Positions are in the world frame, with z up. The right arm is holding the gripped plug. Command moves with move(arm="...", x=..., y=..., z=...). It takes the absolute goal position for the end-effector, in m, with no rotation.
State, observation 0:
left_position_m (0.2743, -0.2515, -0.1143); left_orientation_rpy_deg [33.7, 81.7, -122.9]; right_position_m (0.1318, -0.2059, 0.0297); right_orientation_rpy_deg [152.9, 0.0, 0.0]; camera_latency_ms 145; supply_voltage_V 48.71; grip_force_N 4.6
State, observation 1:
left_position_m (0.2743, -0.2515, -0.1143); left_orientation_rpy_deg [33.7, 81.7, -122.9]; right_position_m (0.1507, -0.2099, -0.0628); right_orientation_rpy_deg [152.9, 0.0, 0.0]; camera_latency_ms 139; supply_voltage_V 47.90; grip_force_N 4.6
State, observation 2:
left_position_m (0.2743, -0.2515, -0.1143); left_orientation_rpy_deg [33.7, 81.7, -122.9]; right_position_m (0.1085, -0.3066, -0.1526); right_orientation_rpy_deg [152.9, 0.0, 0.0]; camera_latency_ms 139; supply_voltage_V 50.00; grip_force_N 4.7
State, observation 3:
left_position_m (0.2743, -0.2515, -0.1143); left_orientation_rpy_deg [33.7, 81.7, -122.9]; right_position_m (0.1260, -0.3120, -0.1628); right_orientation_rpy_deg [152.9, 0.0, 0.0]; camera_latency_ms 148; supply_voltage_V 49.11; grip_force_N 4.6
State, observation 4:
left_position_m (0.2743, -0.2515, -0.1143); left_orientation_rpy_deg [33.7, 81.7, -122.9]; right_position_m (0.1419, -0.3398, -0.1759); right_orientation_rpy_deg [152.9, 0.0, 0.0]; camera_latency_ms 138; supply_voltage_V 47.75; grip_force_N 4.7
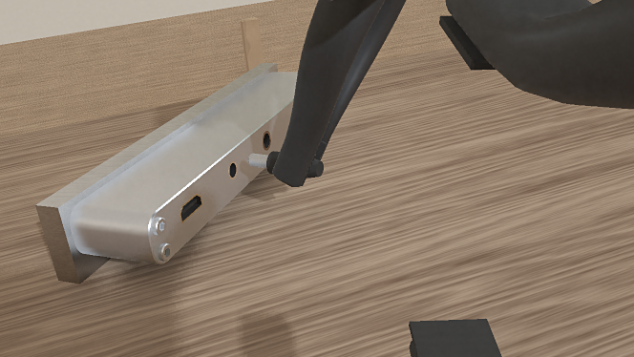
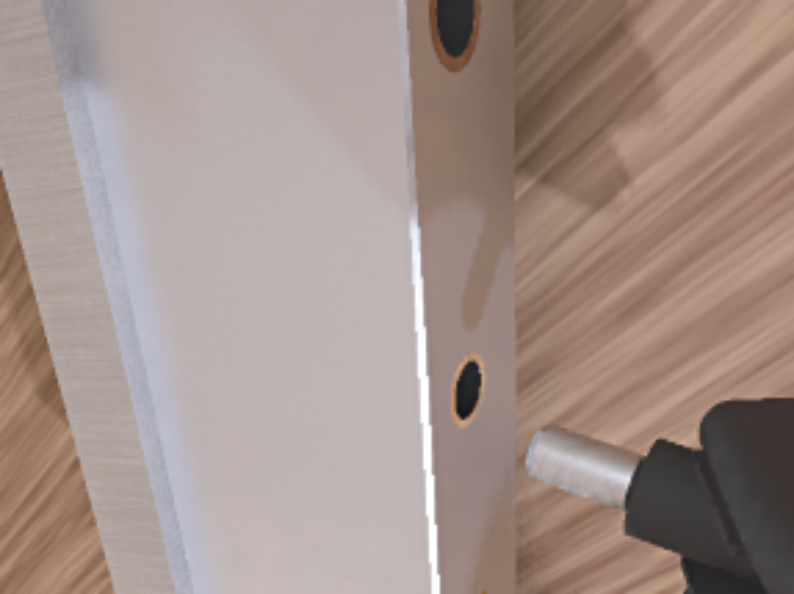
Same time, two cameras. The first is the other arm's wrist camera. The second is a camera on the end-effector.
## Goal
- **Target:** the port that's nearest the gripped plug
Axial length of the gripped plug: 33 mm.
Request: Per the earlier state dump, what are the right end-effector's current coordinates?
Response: (0.1419, -0.3398, -0.1759)
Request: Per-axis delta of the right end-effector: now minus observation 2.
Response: (0.0334, -0.0332, -0.0233)
